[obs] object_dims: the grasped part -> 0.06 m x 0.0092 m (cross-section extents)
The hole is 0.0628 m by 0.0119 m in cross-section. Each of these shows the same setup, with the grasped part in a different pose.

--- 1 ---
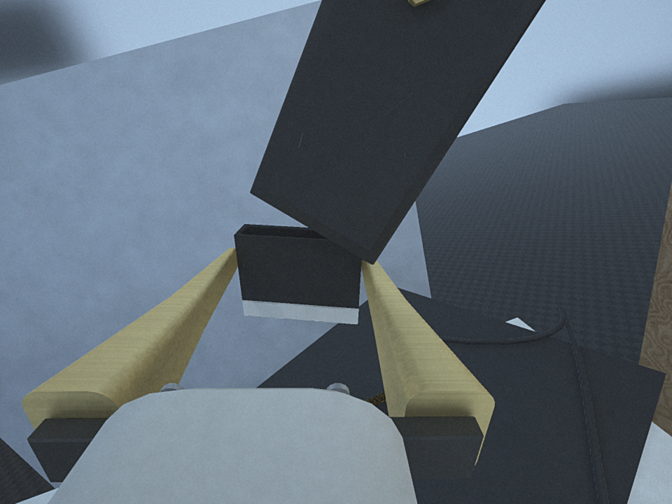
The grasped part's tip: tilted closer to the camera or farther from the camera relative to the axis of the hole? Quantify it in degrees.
6° farther
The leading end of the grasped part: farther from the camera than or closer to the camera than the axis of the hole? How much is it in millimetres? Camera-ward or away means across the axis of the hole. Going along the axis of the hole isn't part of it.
31.6 mm closer
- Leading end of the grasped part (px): x=313, y=225
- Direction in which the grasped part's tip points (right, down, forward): [-0.44, 0.78, 0.45]

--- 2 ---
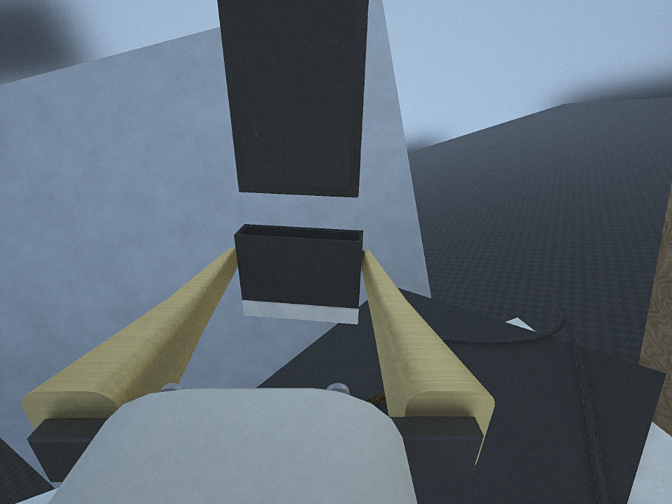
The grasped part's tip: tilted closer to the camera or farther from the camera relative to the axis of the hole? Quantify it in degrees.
0°
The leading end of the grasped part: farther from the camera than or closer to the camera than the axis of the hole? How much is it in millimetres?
0.0 mm
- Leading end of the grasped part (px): x=299, y=192
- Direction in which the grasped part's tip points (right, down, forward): [-0.02, 0.90, 0.44]

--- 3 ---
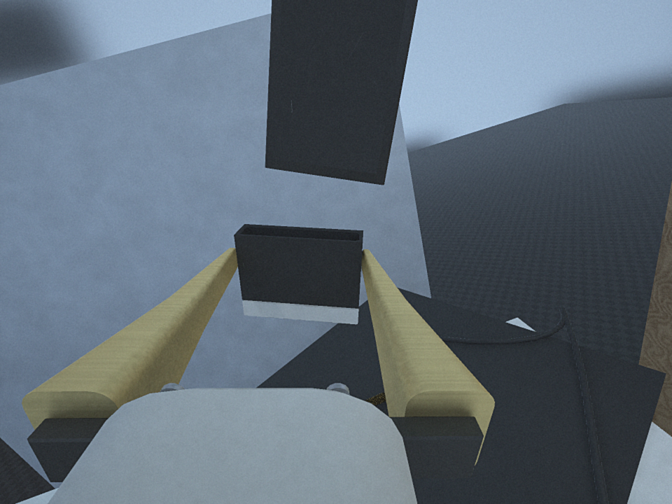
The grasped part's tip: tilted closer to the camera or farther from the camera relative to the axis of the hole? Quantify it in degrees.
3° closer
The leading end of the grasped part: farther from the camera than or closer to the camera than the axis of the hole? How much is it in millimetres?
3.0 mm farther
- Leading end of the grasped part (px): x=324, y=175
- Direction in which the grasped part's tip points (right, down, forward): [-0.13, 0.92, 0.38]

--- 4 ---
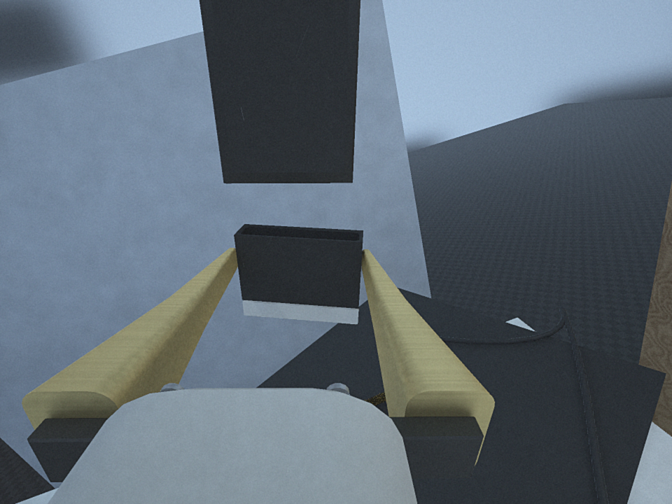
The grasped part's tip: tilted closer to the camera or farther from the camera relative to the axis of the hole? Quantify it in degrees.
0°
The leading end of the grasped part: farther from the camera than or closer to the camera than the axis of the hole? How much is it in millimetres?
5.5 mm closer
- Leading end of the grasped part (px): x=289, y=181
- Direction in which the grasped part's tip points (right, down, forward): [-0.02, 0.90, 0.44]

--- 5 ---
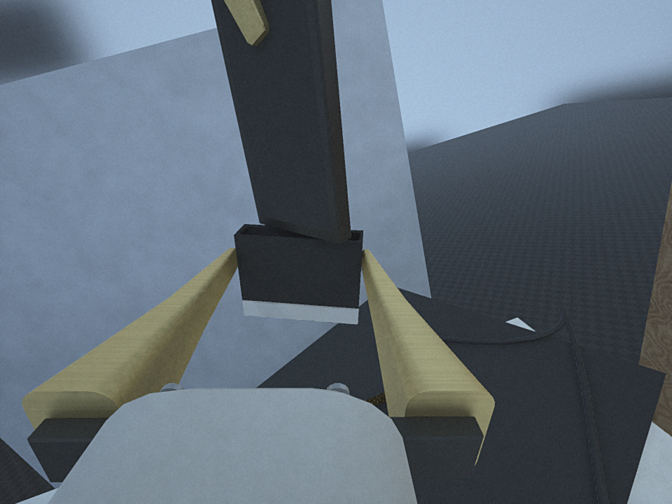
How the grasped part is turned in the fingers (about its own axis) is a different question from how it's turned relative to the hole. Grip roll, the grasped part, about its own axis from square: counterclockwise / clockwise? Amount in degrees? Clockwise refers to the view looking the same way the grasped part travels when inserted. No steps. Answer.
0°
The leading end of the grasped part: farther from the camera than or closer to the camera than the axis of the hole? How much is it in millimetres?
3.2 mm closer
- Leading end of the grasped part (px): x=301, y=229
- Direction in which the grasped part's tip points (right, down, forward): [0.10, 0.89, 0.44]

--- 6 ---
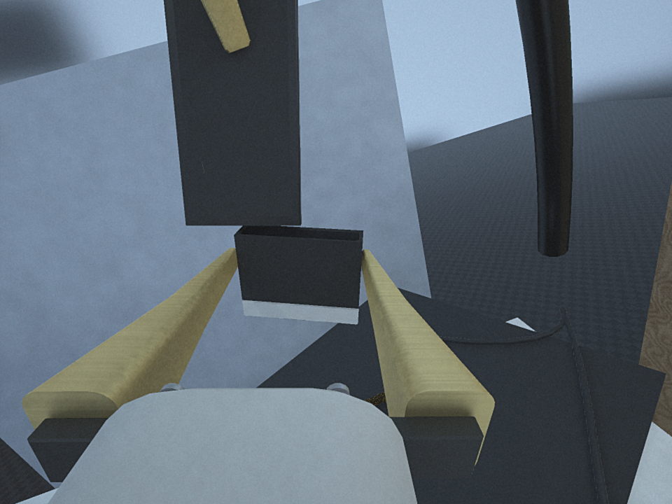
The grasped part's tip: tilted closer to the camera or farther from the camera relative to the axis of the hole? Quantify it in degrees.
13° closer
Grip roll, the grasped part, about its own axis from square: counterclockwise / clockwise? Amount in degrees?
22° clockwise
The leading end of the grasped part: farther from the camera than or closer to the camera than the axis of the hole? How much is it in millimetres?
8.9 mm farther
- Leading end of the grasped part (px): x=245, y=224
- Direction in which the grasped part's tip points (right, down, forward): [-0.01, 0.97, 0.23]

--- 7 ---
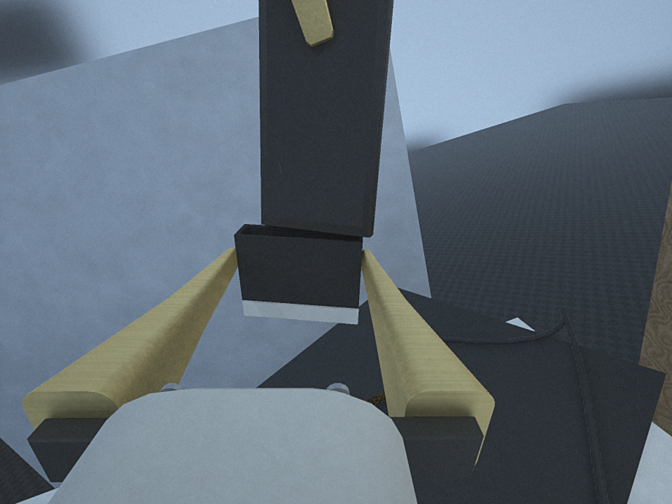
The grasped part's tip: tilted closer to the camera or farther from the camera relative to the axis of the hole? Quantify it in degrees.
9° closer
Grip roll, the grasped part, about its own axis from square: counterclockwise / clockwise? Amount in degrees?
12° clockwise
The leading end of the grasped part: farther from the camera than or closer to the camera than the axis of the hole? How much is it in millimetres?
3.1 mm closer
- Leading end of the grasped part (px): x=315, y=229
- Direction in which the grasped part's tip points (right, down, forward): [-0.05, 0.96, 0.28]

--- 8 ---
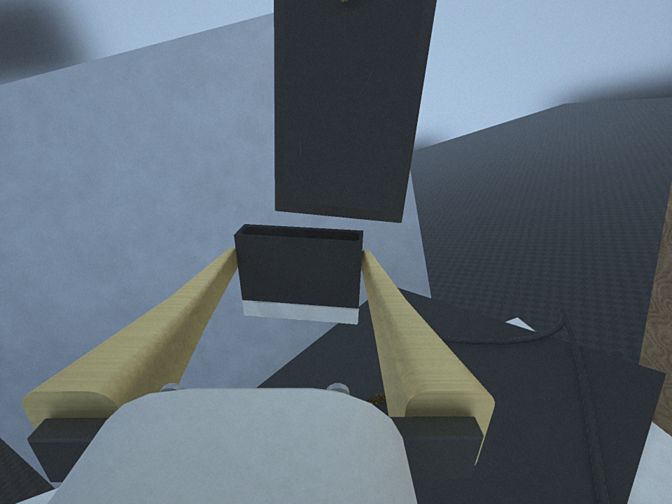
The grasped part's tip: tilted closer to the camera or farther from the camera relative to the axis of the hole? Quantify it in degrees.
2° closer
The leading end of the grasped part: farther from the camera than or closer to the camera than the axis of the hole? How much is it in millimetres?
13.6 mm closer
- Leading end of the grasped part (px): x=338, y=214
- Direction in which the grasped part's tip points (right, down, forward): [-0.07, 0.92, 0.39]
